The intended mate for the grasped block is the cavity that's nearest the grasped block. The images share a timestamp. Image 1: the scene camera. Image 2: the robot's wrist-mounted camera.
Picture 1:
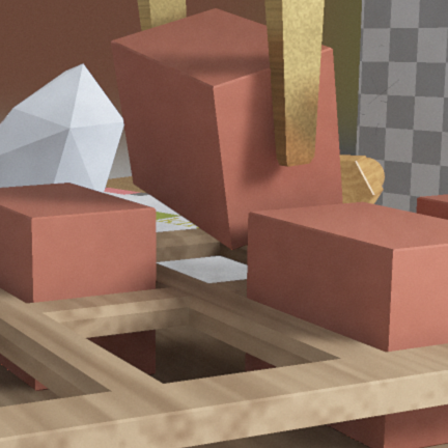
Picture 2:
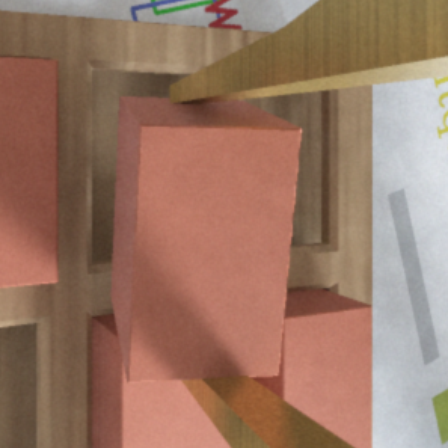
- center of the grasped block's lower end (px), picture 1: [232, 196]
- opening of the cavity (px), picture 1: [216, 255]
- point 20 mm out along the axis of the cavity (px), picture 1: [217, 179]
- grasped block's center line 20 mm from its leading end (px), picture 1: [223, 123]
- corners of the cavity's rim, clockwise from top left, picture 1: [118, 244], [220, 234], [326, 268], [211, 280]
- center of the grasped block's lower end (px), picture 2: [176, 198]
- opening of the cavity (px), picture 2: [150, 165]
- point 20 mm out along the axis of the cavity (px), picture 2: [182, 168]
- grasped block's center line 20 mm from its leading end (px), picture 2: [192, 224]
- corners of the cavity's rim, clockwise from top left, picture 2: [94, 67], [203, 72], [203, 256], [94, 266]
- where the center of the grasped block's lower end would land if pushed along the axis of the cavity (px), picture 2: [150, 193]
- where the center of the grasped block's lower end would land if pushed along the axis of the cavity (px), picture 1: [231, 260]

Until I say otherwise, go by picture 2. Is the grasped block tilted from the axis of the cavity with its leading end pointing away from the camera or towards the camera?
away

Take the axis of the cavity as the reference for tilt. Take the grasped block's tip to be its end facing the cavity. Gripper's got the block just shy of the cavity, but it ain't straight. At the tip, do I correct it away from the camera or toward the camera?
Toward

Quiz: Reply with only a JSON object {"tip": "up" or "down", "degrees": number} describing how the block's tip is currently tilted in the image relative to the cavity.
{"tip": "up", "degrees": 13.1}

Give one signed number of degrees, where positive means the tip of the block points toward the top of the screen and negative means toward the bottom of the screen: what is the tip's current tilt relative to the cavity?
13.1

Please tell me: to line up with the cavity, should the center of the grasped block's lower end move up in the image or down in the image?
up

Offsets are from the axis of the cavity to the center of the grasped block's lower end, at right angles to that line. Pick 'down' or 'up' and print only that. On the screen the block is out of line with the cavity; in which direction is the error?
down
